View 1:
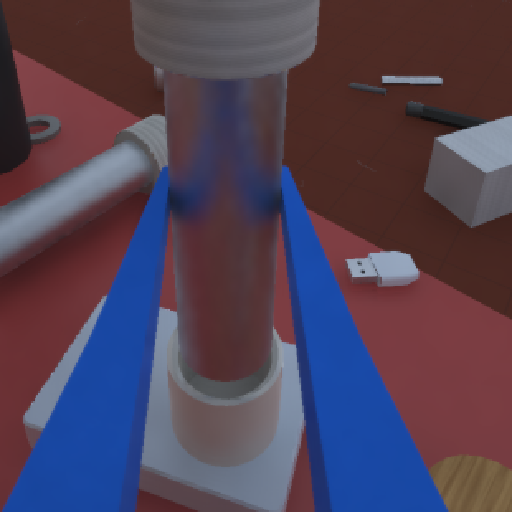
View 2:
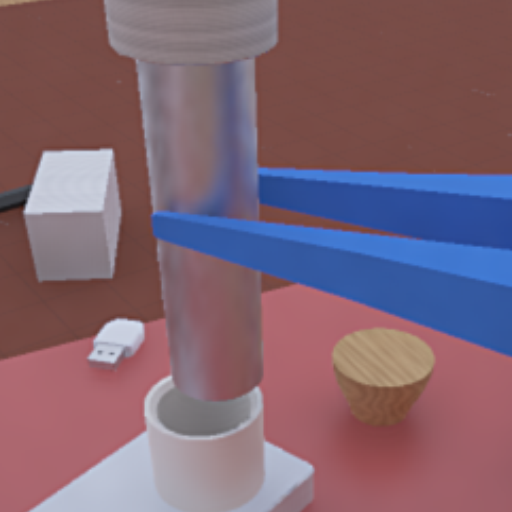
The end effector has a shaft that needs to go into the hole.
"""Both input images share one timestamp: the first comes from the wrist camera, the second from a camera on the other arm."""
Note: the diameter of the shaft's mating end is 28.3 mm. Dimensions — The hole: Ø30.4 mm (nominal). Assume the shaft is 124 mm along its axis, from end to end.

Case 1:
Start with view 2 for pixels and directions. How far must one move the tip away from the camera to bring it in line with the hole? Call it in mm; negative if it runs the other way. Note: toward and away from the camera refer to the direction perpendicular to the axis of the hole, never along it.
+2.5
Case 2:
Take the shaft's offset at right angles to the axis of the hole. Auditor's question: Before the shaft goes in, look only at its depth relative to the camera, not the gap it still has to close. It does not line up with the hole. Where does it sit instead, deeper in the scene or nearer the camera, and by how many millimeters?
Nearer the camera, 2.5 mm
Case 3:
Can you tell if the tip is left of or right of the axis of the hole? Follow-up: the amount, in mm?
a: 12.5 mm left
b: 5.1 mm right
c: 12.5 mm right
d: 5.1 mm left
b
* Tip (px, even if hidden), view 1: x=225, y=343
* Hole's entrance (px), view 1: x=225, y=350
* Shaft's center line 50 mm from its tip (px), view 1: x=225, y=216
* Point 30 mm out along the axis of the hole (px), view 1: x=225, y=283
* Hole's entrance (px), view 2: x=203, y=402
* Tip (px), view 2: x=218, y=378
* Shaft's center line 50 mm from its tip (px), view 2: x=207, y=231
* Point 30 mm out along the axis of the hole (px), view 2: x=196, y=322
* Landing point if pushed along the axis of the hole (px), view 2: x=220, y=405
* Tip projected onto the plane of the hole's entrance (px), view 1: x=225, y=366
